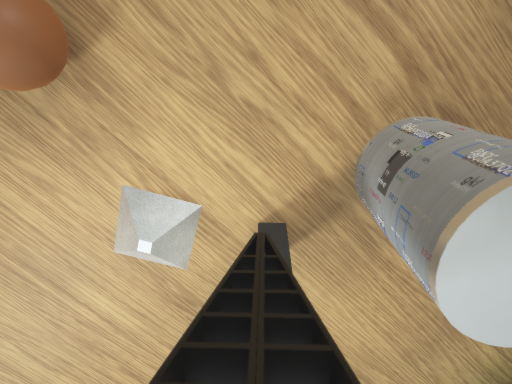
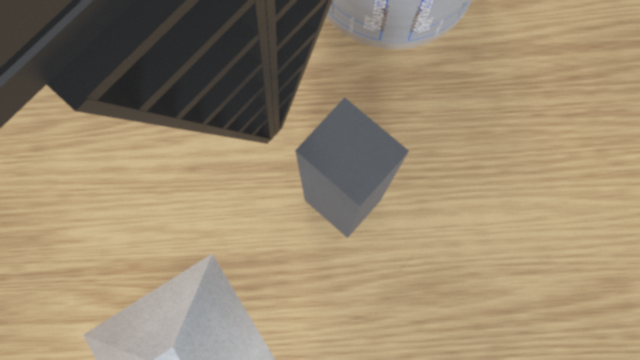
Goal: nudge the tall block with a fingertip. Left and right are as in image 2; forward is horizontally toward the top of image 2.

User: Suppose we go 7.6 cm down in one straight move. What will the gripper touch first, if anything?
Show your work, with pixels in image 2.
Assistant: Path of the gripper's tip: (262, 125) to (280, 177)
Height above the table: 5.7 cm to -1.9 cm
After 5.8 cm, a finger hits the table at (283, 179).
Answer: The table
